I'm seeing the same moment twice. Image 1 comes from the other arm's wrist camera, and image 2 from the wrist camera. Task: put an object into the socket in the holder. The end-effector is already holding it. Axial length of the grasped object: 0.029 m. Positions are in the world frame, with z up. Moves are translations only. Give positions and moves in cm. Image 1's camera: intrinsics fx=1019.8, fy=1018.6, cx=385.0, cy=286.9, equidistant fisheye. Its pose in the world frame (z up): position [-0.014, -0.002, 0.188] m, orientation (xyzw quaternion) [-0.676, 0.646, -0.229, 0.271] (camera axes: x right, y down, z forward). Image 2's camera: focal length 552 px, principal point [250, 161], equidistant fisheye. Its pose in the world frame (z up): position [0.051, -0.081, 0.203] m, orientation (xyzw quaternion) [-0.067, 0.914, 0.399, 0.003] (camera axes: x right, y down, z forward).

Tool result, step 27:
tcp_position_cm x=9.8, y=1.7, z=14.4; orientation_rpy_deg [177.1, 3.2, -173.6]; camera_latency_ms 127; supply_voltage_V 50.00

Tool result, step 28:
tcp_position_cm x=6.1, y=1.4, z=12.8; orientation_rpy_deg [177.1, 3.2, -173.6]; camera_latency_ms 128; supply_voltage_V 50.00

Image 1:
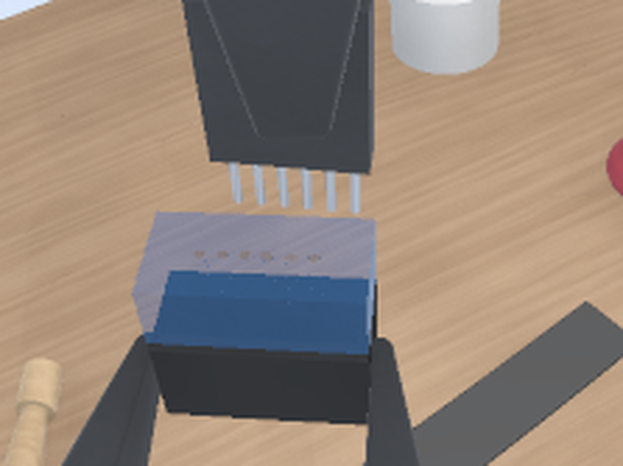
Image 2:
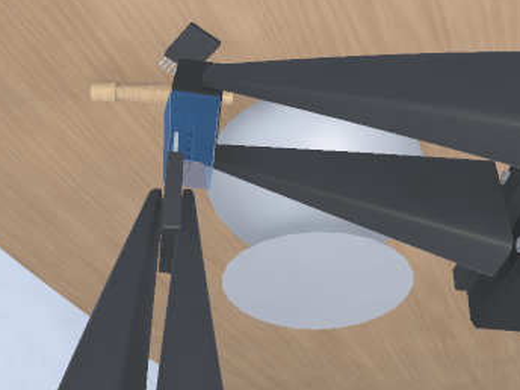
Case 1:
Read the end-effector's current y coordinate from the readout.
1.4 cm

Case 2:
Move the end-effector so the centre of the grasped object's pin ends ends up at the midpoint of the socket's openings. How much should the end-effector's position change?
x=-0.3, y=0.5, z=-0.5

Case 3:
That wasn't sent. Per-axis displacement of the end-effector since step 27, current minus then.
x=-3.7, y=-0.3, z=-1.6
